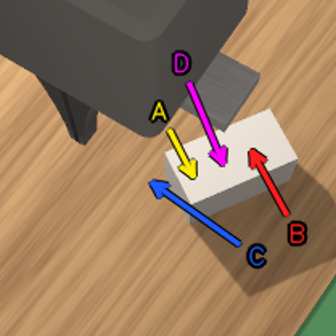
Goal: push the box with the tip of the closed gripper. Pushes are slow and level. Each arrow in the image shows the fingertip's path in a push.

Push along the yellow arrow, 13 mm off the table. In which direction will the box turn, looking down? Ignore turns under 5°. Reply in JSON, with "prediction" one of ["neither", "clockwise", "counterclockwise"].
{"prediction": "counterclockwise"}
